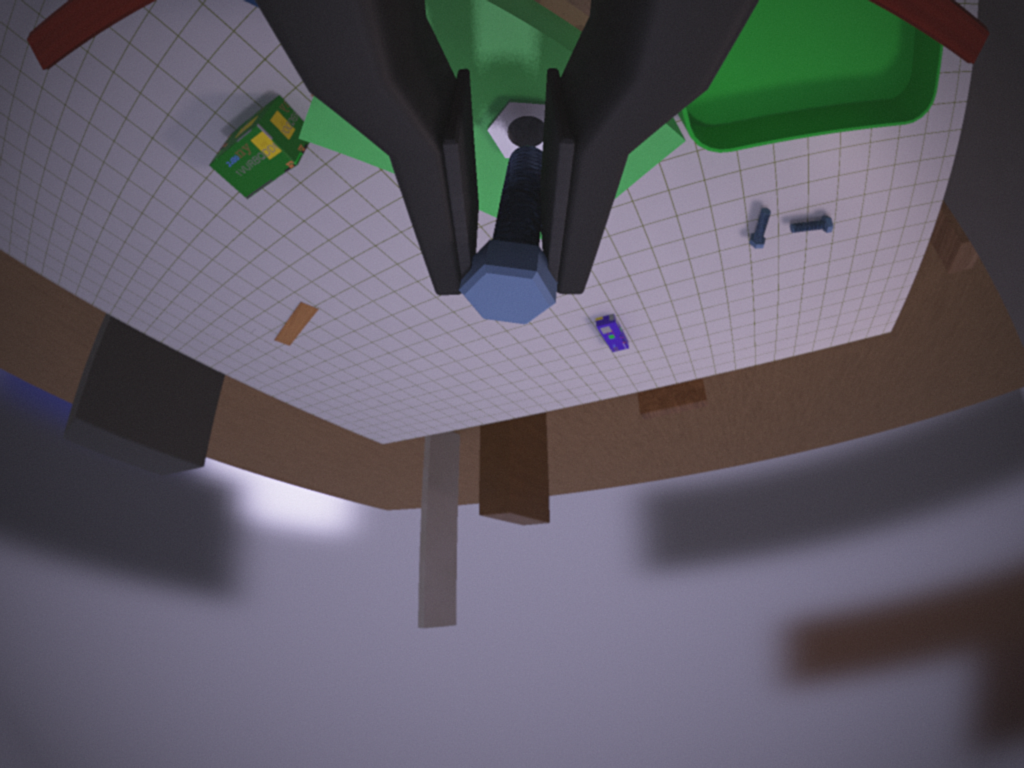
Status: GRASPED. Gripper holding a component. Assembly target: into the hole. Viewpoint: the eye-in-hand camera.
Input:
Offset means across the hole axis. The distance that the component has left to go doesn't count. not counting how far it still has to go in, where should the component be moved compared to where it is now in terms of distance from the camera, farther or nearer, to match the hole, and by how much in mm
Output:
nearer, 2 mm

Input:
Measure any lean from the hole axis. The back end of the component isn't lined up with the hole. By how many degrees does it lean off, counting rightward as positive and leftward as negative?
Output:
-7°

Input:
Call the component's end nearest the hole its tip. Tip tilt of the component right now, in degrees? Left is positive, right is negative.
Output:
-7°

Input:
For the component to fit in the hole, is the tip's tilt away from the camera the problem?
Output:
Yes

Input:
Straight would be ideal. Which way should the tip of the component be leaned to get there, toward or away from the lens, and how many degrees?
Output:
Toward the lens, 3°

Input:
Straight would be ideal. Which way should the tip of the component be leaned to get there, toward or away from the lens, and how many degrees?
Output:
Toward the lens, 3°
